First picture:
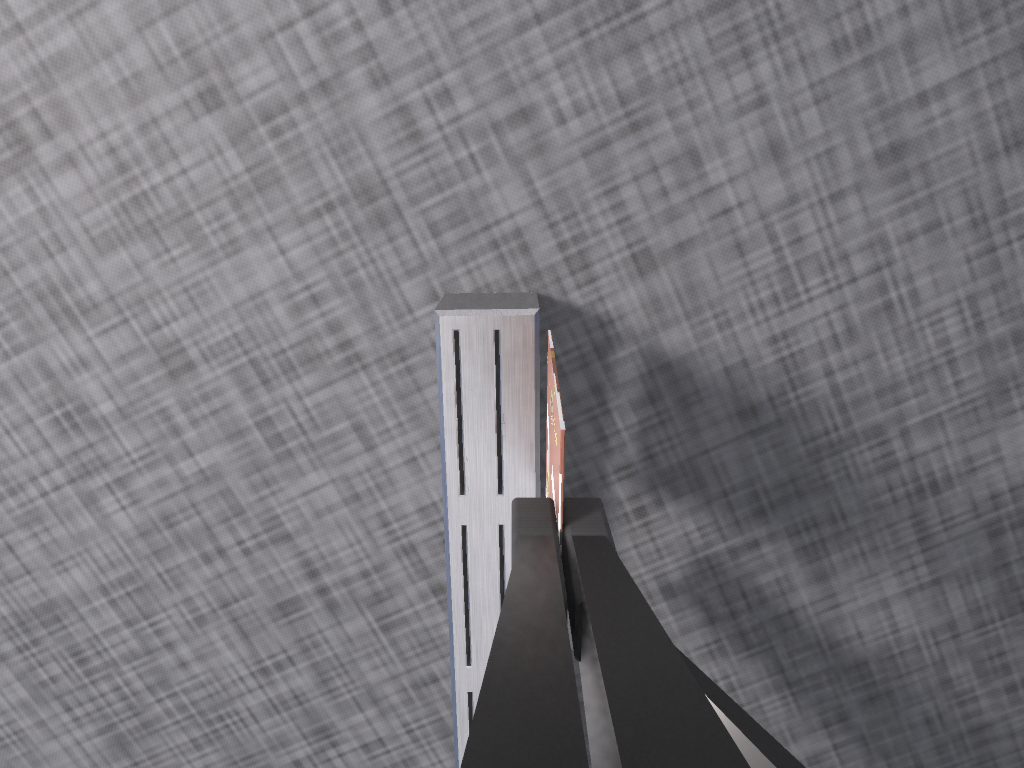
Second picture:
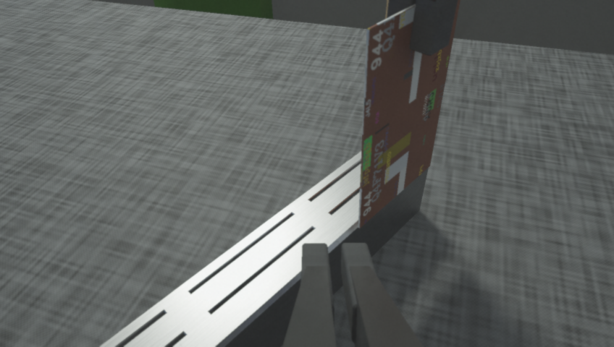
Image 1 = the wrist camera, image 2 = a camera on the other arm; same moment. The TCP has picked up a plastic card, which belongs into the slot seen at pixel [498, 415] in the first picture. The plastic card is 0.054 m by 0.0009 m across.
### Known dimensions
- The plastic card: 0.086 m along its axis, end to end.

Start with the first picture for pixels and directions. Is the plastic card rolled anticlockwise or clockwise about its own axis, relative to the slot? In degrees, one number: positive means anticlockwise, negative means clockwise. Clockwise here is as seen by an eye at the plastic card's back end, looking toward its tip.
-1

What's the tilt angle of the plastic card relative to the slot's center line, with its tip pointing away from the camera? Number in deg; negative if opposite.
-1

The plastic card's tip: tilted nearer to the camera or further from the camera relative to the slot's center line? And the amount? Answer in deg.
Nearer, 1°

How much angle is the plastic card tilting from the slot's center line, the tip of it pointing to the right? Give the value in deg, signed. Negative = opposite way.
1

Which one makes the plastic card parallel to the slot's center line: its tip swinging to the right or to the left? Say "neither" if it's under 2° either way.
neither

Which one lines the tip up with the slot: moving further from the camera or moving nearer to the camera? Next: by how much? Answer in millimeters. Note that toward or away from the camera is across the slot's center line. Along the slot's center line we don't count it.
0 mm

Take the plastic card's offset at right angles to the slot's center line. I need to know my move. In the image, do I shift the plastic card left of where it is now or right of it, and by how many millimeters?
Left of it, 16 mm
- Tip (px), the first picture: (548, 414)
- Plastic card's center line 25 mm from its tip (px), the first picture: (550, 444)
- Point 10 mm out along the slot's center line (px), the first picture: (497, 426)
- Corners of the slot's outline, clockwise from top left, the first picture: (494, 333), (499, 333), (502, 492), (497, 492)
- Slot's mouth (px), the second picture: (368, 182)
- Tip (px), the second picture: (396, 194)
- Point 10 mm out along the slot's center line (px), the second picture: (369, 166)
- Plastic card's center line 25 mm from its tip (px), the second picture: (401, 151)
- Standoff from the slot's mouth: 1 mm
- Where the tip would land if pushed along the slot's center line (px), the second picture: (396, 197)
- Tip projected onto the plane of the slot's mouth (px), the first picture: (548, 413)

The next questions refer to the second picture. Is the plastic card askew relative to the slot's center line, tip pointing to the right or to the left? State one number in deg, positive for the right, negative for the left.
1
